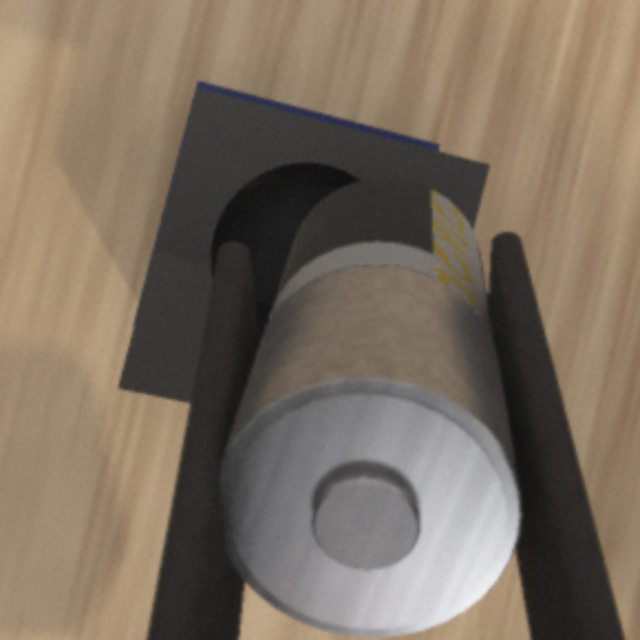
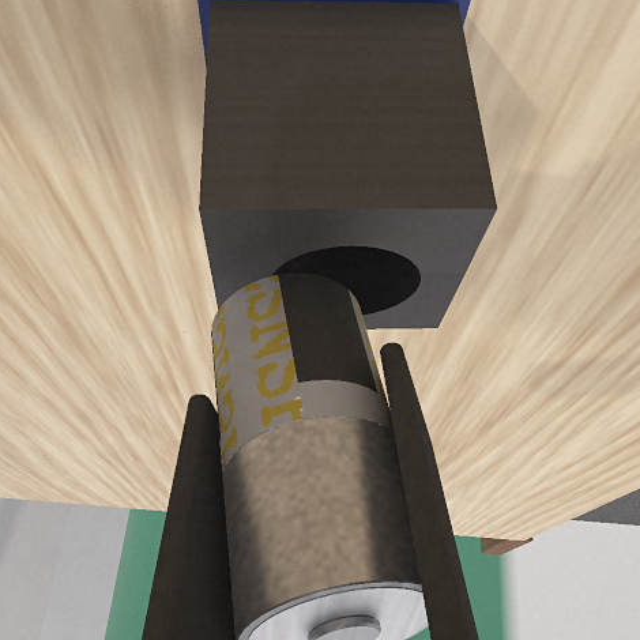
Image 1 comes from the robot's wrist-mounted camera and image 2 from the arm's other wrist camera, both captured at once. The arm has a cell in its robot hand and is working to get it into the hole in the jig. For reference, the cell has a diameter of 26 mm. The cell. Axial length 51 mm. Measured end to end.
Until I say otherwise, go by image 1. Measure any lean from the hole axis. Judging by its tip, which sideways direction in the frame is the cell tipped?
Right
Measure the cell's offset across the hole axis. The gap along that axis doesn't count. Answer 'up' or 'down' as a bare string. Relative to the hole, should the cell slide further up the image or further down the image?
up
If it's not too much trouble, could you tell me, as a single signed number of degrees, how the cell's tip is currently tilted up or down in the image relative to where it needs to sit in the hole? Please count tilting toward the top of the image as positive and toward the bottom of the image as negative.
+15°
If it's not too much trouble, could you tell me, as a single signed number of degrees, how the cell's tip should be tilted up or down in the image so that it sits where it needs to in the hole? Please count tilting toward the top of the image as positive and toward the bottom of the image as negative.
-15°
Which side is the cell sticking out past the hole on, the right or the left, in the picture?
right
